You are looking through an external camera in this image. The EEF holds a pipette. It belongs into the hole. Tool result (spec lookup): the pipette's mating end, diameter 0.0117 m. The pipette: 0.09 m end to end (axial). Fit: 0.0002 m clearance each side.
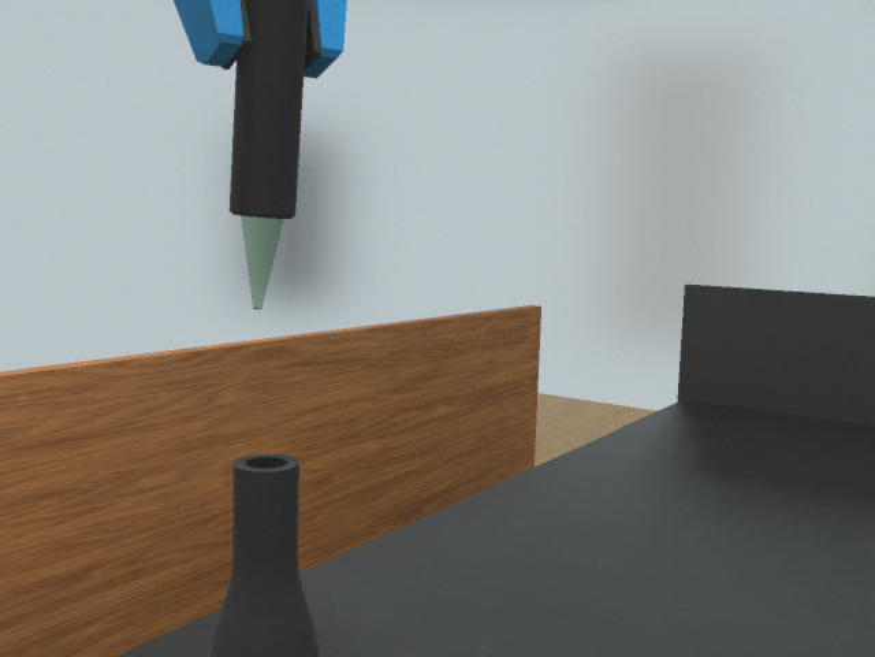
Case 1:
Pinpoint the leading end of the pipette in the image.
(257, 308)
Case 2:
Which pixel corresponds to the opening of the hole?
(266, 462)
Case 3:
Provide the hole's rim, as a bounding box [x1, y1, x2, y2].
[244, 456, 287, 468]
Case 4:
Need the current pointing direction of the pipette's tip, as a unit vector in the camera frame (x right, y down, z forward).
[-0.08, 0.99, 0.15]
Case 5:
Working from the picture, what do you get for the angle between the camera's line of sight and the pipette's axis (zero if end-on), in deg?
82°
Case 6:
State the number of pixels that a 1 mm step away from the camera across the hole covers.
1.0
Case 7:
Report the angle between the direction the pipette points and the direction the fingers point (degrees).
22°
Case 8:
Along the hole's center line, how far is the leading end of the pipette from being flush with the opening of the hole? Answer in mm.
44 mm
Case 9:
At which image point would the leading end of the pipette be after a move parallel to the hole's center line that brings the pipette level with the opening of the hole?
(256, 461)
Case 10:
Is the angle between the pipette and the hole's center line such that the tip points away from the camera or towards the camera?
away
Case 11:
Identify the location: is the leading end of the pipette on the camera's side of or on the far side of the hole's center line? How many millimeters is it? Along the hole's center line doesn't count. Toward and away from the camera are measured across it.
far side, 1 mm
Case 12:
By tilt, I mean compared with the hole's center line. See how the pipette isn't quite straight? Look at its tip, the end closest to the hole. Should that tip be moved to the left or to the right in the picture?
Right
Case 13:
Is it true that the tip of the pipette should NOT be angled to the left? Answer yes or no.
yes
